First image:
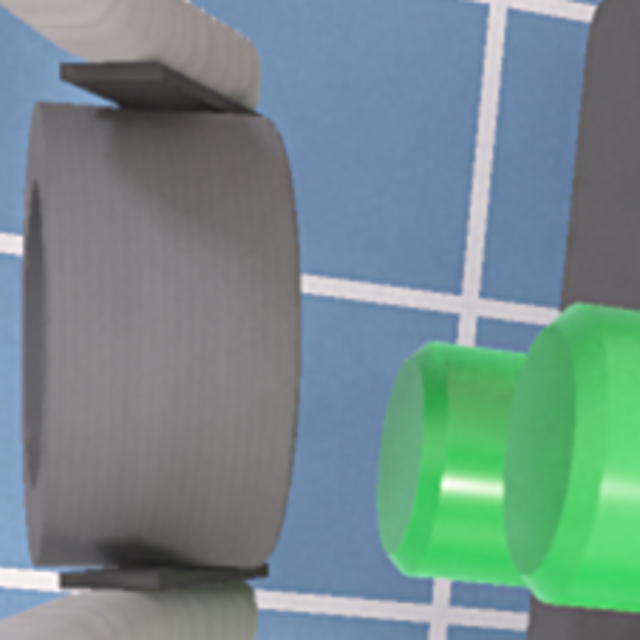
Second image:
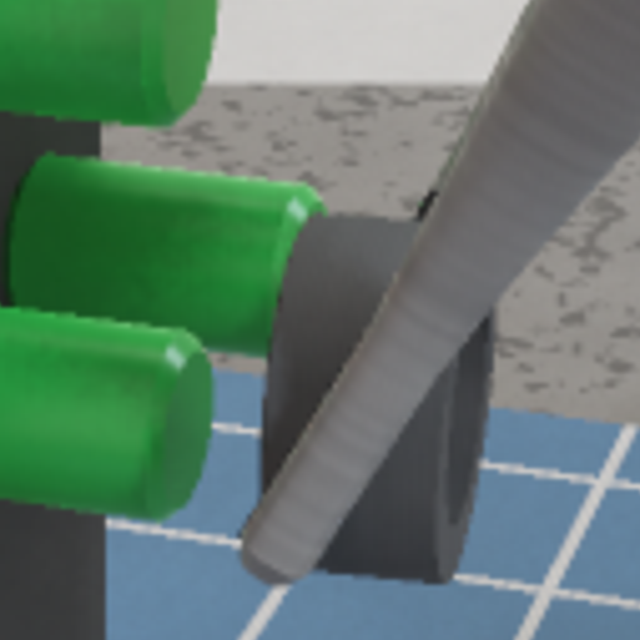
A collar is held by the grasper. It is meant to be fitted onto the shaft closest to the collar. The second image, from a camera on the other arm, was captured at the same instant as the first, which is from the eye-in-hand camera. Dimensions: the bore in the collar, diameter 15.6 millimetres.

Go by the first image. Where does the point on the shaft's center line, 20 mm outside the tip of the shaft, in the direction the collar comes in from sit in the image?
[32, 414]
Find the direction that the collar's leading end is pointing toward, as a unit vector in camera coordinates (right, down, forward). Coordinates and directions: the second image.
[-0.96, -0.14, 0.23]
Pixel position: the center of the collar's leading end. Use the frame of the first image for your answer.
[263, 344]
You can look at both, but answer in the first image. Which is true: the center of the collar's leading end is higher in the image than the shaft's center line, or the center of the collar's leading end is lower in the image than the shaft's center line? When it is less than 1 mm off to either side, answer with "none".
Higher
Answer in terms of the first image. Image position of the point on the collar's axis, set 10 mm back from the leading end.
[65, 337]
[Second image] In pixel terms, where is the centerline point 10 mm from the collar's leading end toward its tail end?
[444, 405]
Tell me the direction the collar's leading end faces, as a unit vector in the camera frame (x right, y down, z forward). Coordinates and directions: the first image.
[0.94, 0.00, 0.35]
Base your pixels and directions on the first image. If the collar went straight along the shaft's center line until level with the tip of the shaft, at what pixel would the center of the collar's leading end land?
[433, 366]
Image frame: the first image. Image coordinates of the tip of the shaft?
[399, 456]
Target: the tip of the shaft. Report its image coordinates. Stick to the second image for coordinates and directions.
[188, 429]
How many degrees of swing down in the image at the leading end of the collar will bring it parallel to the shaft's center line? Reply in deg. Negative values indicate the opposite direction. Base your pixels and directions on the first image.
+5
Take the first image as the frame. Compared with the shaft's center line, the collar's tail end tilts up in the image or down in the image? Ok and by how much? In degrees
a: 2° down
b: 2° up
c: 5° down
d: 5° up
c
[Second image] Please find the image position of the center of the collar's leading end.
[295, 392]
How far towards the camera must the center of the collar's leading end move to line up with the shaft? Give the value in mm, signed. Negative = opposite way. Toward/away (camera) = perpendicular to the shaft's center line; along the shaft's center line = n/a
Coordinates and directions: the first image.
-6
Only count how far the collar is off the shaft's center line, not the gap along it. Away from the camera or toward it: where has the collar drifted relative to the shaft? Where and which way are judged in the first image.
Toward it
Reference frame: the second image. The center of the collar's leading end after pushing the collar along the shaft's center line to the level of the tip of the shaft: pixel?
[166, 374]
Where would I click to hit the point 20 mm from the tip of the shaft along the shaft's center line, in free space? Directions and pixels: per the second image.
[467, 470]
